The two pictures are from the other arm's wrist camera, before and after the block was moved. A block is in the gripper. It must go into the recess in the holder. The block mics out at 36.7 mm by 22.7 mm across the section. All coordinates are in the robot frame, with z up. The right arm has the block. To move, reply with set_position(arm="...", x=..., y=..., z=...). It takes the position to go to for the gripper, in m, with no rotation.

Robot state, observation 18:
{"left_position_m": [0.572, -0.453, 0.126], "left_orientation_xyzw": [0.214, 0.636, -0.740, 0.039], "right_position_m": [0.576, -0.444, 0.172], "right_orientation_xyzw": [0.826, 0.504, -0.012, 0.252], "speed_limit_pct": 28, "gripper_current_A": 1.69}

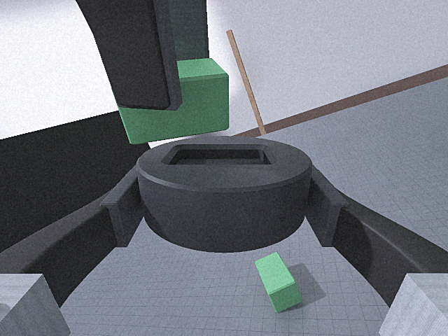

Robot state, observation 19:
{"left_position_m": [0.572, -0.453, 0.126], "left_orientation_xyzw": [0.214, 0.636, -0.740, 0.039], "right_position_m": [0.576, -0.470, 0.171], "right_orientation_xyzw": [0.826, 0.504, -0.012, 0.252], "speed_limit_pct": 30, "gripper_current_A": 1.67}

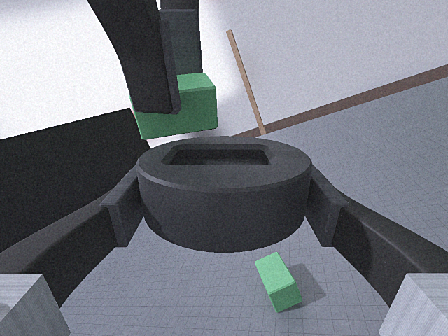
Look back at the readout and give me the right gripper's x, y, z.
[0.576, -0.470, 0.171]

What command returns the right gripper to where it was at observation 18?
set_position(arm="right", x=0.576, y=-0.444, z=0.172)
